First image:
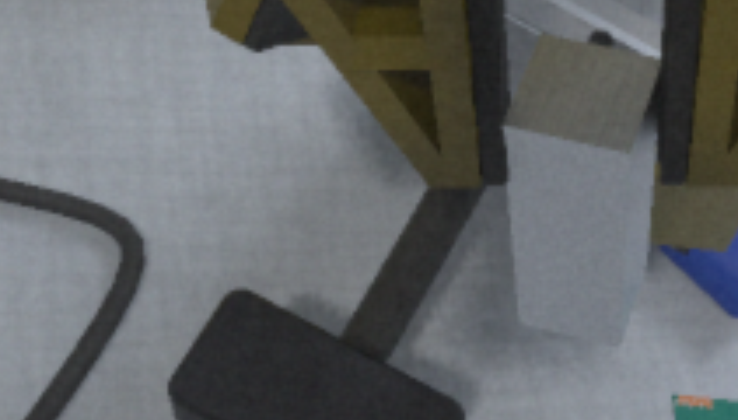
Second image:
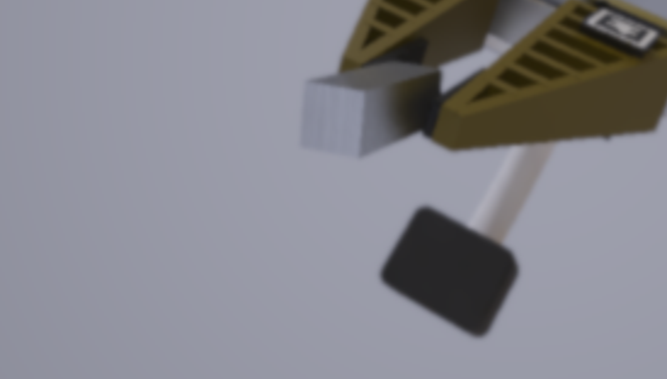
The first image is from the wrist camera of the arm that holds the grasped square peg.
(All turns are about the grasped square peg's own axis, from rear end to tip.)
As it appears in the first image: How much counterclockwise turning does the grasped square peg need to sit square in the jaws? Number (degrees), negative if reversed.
16
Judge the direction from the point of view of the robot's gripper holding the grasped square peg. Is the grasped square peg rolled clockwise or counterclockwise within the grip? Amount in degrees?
16° clockwise
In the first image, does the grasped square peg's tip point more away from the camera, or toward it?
away
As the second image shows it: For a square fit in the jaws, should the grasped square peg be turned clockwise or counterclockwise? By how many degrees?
16° clockwise
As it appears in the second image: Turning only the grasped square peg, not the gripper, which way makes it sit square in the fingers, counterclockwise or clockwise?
clockwise
